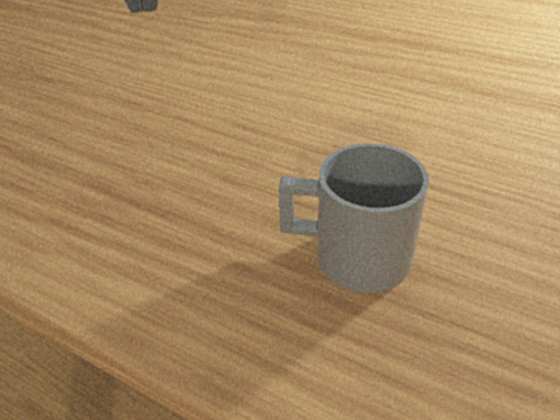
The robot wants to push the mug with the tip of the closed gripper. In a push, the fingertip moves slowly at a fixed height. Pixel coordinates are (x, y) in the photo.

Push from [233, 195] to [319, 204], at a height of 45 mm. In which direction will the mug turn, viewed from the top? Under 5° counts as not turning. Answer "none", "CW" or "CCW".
none

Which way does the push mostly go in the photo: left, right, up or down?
right
